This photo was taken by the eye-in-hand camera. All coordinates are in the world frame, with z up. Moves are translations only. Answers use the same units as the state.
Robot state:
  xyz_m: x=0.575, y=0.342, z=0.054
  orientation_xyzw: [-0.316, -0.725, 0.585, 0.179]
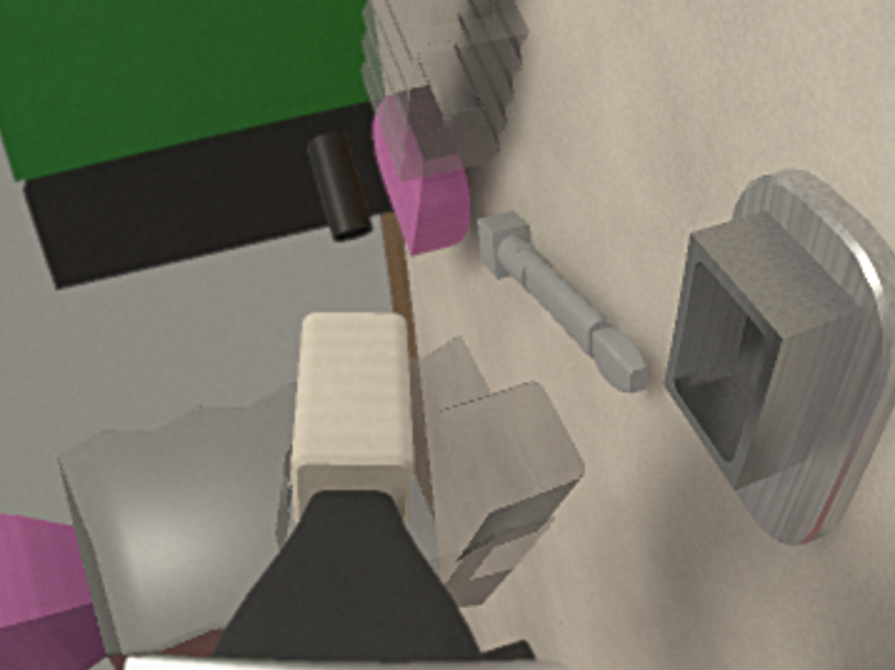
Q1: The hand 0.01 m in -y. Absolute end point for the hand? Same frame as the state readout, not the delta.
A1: x=0.575, y=0.332, z=0.054

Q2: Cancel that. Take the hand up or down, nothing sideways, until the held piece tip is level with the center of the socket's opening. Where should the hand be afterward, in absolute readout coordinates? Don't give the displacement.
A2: x=0.575, y=0.342, z=0.037
